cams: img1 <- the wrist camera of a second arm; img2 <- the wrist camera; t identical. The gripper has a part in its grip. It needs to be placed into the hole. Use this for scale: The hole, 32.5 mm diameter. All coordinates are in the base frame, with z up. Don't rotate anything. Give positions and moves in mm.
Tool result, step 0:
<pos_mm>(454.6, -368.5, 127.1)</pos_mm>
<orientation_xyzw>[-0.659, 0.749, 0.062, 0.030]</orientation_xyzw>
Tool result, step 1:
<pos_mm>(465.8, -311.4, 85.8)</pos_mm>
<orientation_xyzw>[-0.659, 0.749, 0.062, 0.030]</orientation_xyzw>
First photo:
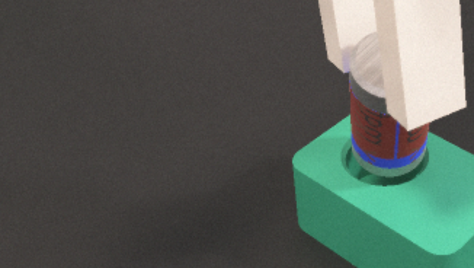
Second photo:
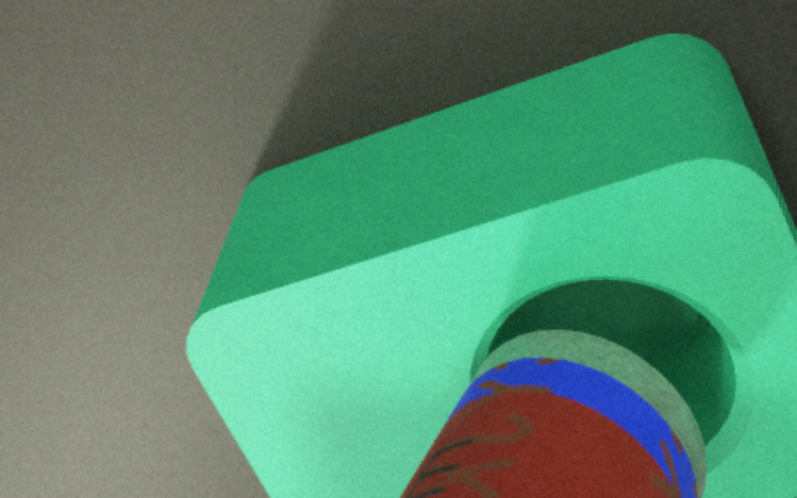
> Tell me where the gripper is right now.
(465.8, -311.4, 85.8)
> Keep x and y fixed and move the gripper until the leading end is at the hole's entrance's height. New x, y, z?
(465.8, -311.4, 78.5)
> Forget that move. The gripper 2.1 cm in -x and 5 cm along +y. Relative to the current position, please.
(-21.0, 50.0, 0.0)
